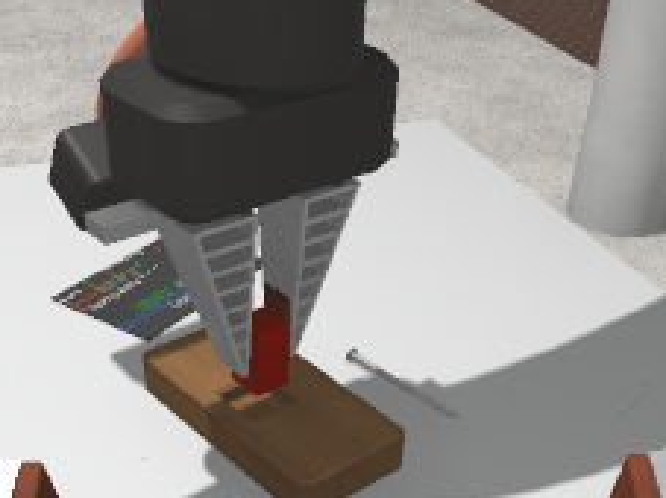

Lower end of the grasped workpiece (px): x=260, y=381
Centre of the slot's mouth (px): x=258, y=395
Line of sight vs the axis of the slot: 54.3°
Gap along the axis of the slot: 9 mm
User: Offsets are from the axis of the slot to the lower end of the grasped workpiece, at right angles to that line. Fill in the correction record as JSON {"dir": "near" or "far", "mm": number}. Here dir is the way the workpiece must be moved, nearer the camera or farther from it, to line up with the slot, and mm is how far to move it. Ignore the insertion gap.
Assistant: {"dir": "far", "mm": 4}
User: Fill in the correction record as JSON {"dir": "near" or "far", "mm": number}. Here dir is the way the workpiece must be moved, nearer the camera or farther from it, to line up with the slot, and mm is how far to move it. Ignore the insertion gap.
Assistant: {"dir": "far", "mm": 4}
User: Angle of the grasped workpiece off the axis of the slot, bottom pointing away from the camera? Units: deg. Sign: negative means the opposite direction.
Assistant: 0.0
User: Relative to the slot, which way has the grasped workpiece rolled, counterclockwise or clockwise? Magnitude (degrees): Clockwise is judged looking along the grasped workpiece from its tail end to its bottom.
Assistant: Unclear from this view: somewhere between 23.0° clockwise and 6.0° counterclockwise. A closer look or another angle would help.
